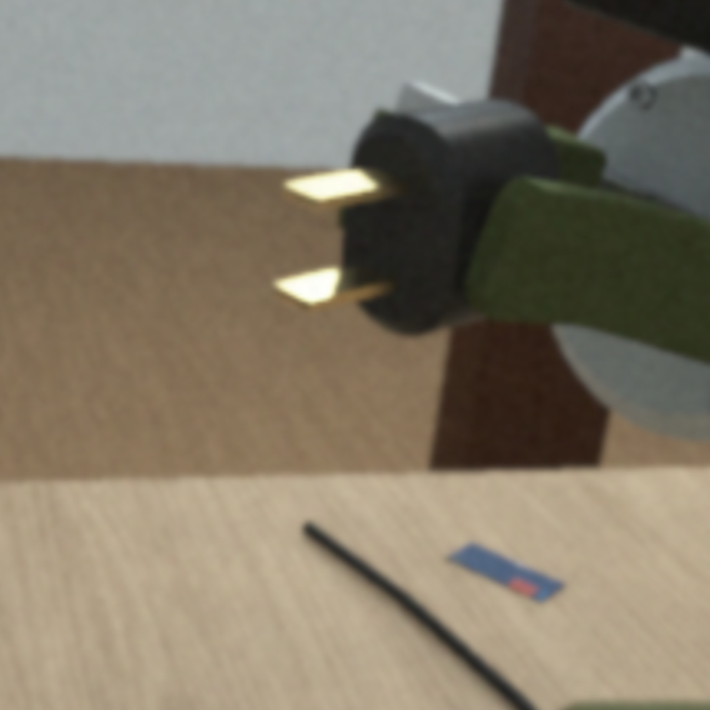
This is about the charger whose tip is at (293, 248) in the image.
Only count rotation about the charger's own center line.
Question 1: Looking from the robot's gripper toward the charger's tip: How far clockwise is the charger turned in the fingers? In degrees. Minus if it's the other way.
5
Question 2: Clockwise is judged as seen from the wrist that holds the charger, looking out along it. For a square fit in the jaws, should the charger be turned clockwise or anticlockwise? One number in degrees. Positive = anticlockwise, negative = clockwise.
5
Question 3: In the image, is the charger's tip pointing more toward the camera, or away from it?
Toward
